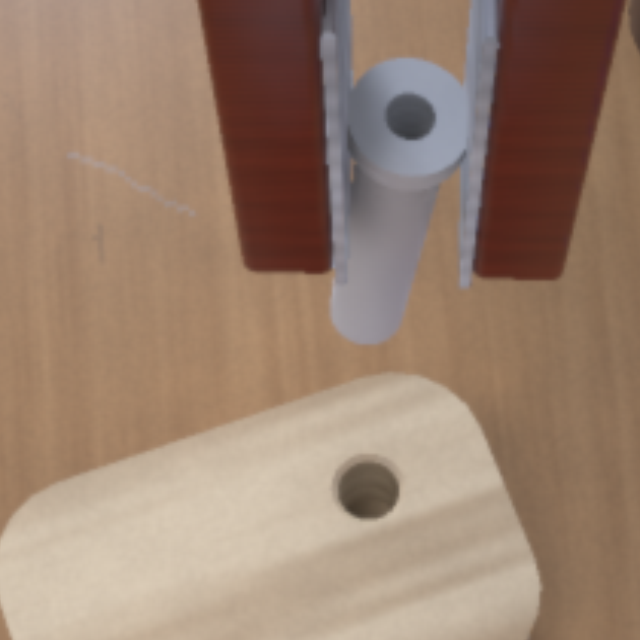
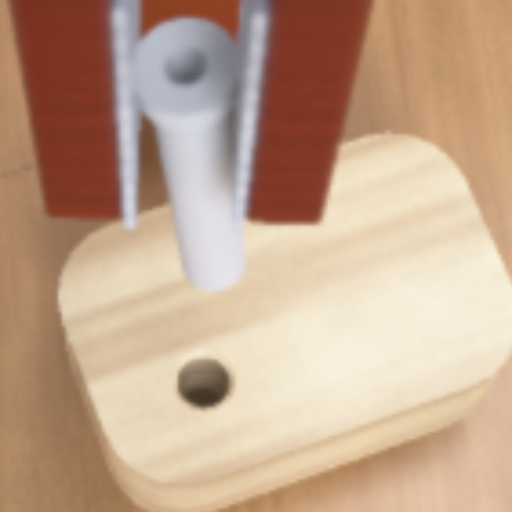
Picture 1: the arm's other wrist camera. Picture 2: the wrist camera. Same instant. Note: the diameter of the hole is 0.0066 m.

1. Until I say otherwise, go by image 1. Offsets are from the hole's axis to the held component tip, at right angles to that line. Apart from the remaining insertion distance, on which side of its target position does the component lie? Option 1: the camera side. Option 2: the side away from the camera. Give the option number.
2

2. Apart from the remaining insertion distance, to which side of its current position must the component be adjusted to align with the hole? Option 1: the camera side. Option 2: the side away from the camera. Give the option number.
1

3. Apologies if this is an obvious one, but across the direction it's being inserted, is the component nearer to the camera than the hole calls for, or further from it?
further

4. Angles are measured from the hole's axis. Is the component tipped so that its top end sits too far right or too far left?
right

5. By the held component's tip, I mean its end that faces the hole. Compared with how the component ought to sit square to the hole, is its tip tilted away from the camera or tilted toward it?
Away from the camera
